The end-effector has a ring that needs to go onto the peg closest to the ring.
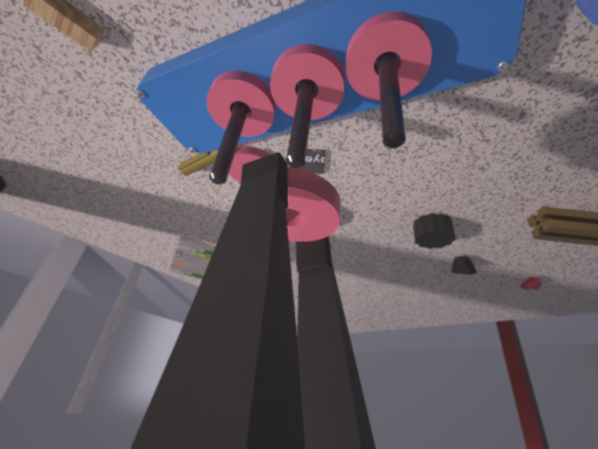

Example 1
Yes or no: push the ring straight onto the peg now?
Yes. It's lined up and straight, so guide it straight on.
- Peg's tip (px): (295, 164)
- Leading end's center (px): (291, 199)
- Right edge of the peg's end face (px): (300, 165)
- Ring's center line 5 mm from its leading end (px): (289, 210)
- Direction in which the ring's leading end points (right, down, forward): [0.14, -0.84, 0.52]
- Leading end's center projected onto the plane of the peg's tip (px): (296, 164)
